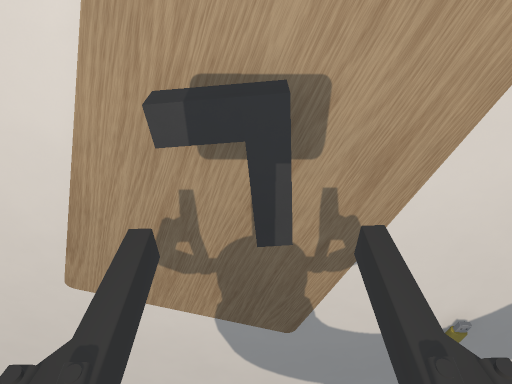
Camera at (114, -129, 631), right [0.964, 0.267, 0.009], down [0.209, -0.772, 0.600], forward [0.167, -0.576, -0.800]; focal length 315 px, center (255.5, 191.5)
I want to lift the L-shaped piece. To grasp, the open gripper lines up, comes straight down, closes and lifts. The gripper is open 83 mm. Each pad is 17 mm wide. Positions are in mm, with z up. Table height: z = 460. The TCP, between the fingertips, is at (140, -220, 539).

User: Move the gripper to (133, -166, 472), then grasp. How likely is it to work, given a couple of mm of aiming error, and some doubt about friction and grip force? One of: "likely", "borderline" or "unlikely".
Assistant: unlikely

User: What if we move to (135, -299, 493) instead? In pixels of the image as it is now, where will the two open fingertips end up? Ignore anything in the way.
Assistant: (156, 271) and (279, 269)

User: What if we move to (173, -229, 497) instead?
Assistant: (234, 208) and (383, 206)

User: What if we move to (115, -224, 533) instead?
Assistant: (98, 229) and (294, 226)

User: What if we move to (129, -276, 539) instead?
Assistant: (124, 314) and (286, 312)
